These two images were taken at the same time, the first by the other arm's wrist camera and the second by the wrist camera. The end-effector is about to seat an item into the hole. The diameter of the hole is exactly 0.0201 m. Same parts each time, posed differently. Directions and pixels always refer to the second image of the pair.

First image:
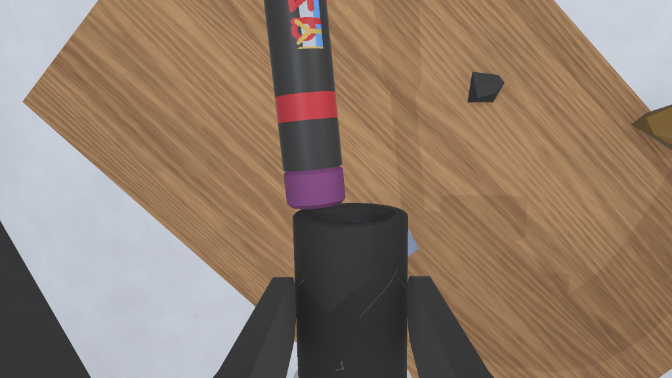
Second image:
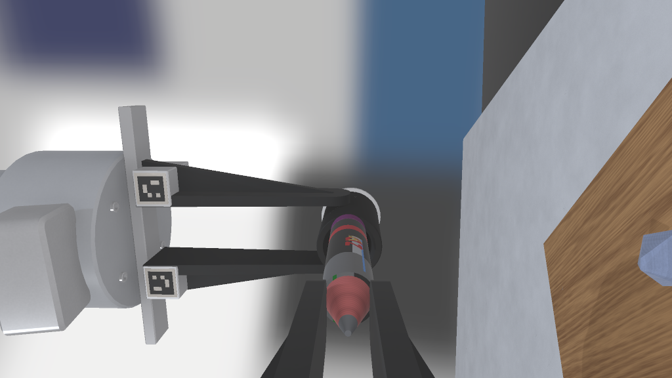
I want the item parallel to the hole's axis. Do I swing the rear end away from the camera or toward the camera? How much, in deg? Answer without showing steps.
5° away

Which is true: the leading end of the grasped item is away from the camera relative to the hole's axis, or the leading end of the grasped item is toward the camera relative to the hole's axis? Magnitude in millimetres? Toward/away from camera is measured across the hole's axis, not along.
8.4 mm toward

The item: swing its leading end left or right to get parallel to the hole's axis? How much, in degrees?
1° right

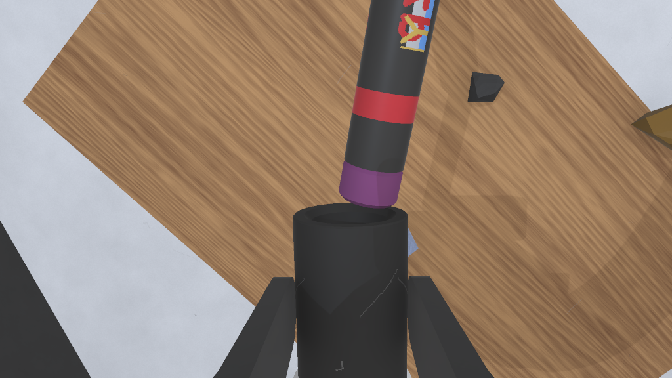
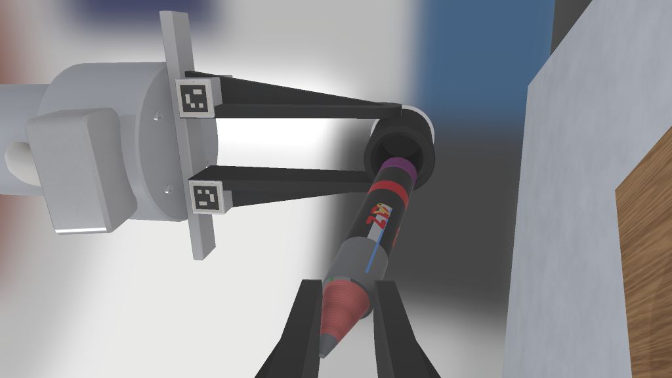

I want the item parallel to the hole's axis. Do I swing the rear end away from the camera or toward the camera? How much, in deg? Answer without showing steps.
11° toward

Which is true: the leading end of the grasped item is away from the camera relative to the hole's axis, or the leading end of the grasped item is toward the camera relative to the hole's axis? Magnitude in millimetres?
4.3 mm away

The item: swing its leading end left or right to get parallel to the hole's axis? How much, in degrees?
7° left

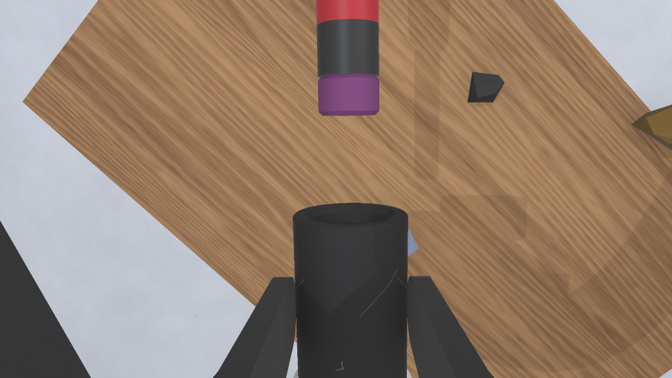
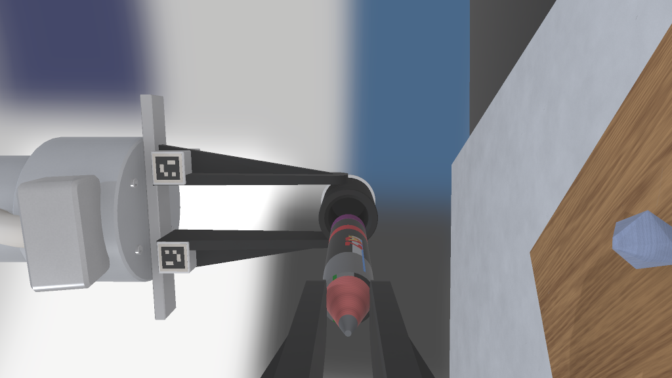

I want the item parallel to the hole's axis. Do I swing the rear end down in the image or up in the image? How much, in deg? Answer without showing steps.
0°

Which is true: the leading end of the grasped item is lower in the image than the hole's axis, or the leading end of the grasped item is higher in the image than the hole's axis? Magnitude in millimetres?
0.0 mm

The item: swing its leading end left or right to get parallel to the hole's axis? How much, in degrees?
0°

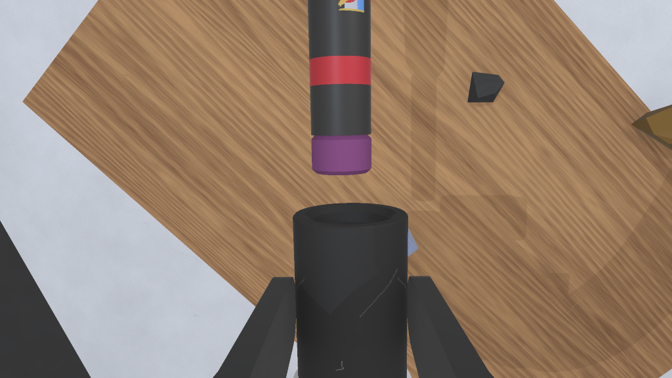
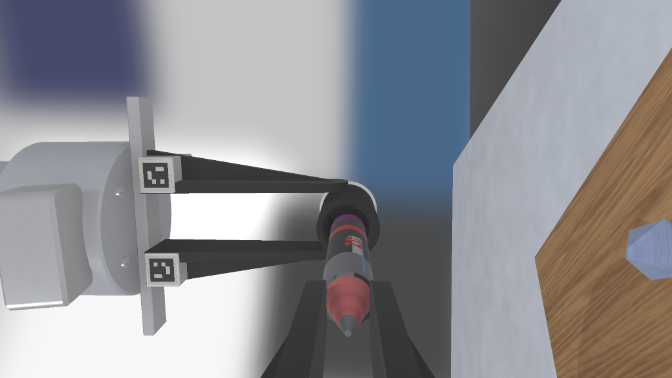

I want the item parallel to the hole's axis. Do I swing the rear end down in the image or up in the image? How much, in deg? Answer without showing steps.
0°

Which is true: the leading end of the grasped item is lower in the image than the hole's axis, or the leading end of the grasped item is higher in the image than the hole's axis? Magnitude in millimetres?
2.0 mm higher

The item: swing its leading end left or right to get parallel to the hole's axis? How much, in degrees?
0°
